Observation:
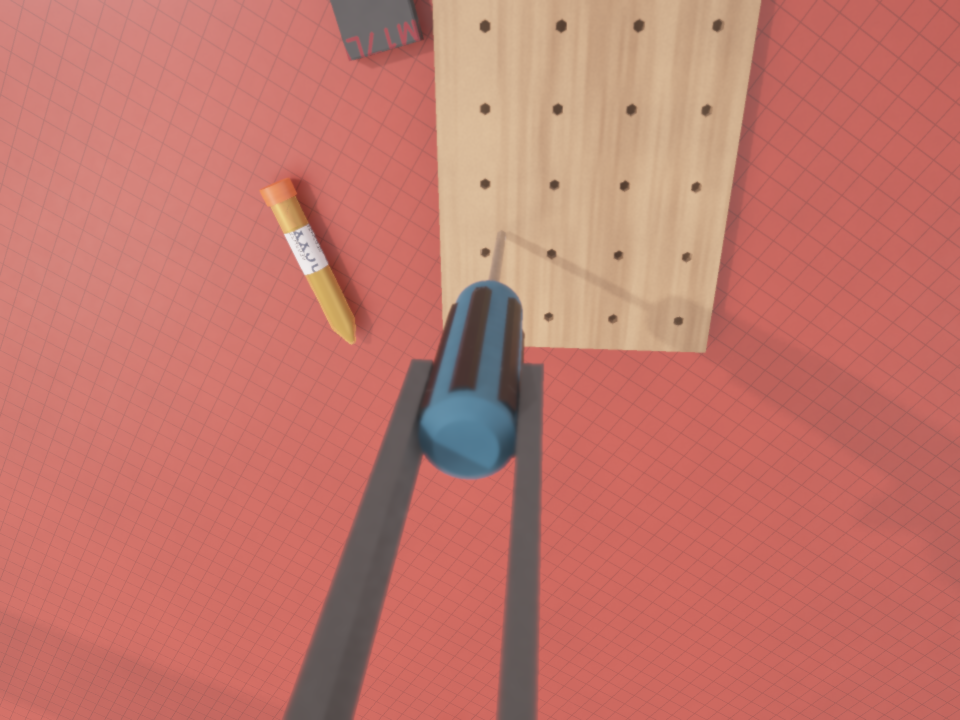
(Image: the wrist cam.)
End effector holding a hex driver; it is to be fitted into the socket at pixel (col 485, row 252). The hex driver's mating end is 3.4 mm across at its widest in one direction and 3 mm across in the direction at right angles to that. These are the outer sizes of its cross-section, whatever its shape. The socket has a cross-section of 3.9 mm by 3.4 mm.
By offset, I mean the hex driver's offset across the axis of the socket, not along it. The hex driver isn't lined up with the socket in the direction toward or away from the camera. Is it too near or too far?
Too near

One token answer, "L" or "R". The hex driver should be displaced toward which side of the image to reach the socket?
L
